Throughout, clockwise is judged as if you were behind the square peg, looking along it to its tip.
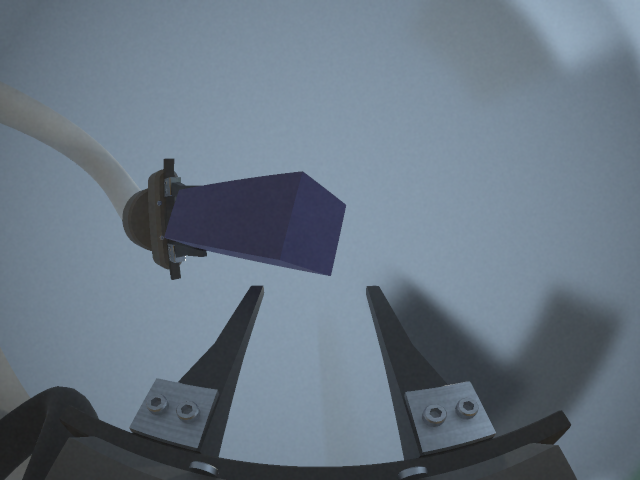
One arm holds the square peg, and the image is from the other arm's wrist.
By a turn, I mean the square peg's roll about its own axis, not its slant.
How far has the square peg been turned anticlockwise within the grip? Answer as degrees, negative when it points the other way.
23
